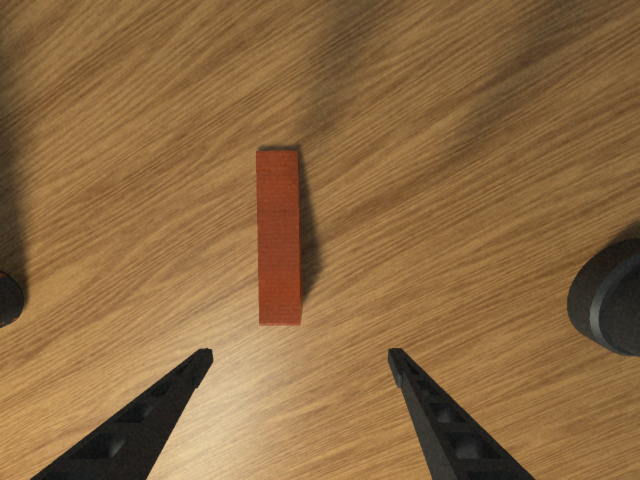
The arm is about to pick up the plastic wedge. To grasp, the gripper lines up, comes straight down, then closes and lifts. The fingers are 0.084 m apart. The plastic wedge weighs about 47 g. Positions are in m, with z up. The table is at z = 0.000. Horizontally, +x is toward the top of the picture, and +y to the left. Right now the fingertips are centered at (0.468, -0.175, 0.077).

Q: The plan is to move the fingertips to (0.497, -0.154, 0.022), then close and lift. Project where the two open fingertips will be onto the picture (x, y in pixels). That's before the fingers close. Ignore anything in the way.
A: (212, 260) and (337, 260)

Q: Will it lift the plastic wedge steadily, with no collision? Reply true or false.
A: false
